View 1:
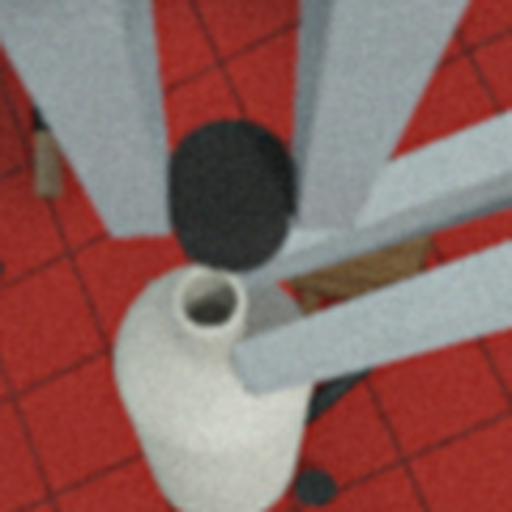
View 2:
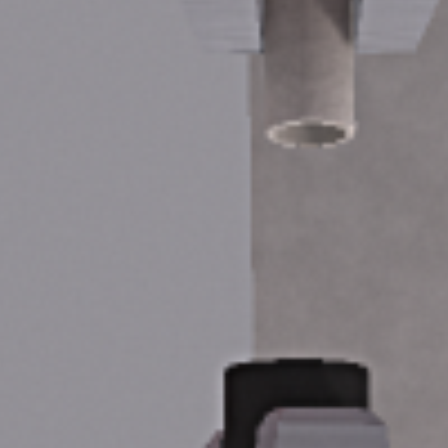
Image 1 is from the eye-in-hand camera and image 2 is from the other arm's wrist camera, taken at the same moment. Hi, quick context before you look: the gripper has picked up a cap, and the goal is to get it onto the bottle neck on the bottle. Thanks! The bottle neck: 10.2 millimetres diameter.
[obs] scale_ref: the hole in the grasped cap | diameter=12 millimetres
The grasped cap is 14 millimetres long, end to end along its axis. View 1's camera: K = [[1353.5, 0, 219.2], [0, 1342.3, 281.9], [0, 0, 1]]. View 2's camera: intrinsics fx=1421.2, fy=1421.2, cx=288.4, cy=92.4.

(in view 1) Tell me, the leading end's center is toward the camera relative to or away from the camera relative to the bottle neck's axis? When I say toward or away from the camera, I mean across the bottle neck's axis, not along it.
Away
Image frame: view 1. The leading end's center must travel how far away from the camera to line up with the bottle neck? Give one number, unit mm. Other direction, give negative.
-2.7
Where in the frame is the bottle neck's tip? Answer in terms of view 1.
[209, 300]
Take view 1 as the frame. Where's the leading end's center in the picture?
[232, 217]
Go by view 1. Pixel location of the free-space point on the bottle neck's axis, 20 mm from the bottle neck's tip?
[205, 256]
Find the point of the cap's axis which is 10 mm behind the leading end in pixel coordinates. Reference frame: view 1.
[231, 188]
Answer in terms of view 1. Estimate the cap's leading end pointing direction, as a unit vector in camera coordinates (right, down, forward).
[0.02, 0.29, 0.96]
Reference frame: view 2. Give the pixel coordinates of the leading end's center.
[296, 368]
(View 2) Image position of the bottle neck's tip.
[310, 134]
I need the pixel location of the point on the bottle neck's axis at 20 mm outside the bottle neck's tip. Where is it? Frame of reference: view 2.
[311, 312]
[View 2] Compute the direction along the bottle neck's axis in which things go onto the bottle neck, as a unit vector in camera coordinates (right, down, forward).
[0.00, -0.95, 0.32]
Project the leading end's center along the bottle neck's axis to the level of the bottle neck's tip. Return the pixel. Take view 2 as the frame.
[295, 123]
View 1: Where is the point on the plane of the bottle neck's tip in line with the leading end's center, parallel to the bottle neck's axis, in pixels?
[233, 280]
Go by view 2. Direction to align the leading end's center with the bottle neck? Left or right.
Right
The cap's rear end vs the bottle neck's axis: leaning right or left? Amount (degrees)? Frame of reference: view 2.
0.0°
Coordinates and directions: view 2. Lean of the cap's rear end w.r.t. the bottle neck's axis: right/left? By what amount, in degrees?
0.0°
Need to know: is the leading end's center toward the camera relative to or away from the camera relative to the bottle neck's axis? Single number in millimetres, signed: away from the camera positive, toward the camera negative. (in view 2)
-4.2
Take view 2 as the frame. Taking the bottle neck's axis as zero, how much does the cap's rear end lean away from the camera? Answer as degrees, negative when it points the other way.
0.0
